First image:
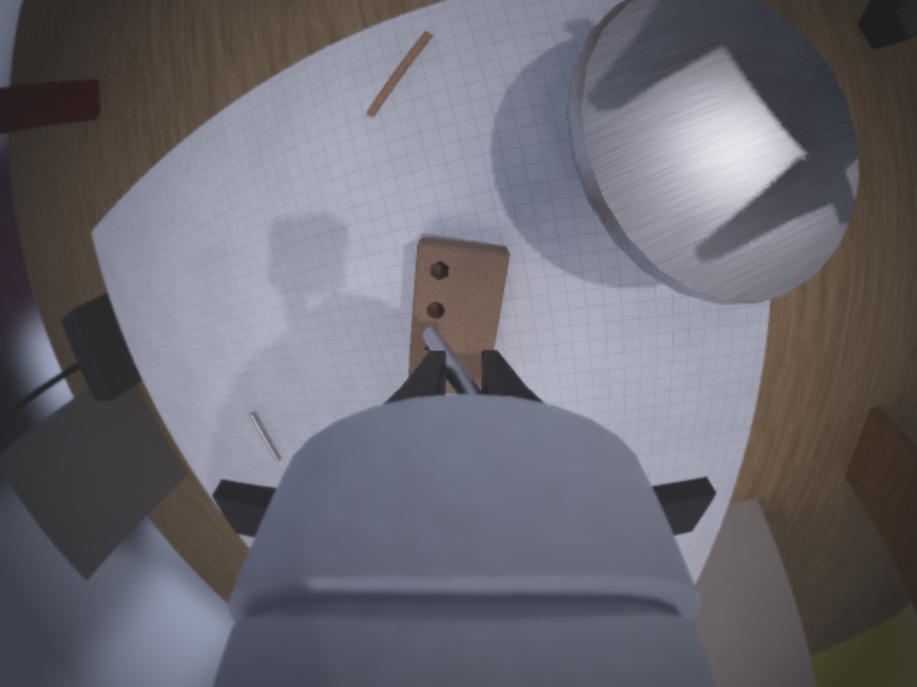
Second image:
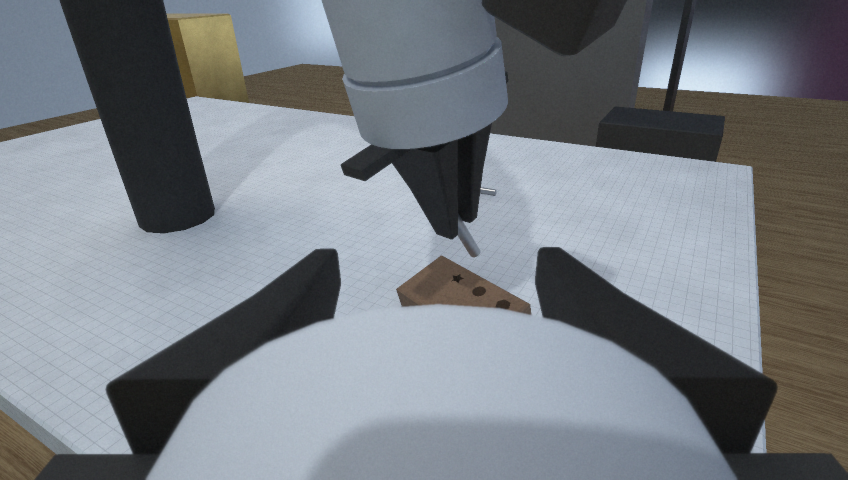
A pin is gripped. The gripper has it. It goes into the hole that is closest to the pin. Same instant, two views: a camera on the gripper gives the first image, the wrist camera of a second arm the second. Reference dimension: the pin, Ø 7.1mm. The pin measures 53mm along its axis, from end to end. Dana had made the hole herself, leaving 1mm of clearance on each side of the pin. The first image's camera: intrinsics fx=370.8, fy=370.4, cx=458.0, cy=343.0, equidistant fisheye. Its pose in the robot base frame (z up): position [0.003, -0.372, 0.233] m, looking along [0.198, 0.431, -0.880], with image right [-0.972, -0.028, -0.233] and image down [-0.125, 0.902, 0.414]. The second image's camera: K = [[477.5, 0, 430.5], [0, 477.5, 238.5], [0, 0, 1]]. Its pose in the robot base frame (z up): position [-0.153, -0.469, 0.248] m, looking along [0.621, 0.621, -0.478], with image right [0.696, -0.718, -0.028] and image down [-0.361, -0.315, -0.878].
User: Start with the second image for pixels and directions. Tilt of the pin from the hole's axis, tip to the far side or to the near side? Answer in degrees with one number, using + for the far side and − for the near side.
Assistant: 14
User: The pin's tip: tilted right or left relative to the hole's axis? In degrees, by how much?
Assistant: Right, 13 degrees
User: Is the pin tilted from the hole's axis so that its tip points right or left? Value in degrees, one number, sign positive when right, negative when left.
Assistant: 13
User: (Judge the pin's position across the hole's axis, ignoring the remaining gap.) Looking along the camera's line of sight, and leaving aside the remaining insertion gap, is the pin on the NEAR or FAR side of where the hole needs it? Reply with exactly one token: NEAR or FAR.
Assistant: NEAR
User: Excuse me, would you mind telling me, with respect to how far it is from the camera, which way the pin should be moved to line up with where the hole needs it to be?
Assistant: Farther from the camera
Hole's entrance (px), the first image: (435, 310)
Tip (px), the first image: (431, 334)
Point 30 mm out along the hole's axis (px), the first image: (431, 336)
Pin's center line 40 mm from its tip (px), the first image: (463, 384)
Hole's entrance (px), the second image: (479, 291)
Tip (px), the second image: (475, 252)
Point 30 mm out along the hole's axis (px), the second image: (472, 256)
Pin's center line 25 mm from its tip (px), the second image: (460, 229)
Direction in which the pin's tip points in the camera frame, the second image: [0.40, 0.56, 0.73]
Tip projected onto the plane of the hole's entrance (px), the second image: (482, 293)
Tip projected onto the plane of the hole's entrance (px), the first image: (436, 304)
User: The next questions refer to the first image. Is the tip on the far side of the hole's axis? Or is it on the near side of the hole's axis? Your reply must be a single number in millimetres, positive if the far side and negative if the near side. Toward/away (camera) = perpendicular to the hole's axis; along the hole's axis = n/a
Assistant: -3.5
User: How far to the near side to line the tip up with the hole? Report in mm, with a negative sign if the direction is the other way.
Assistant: -3.5
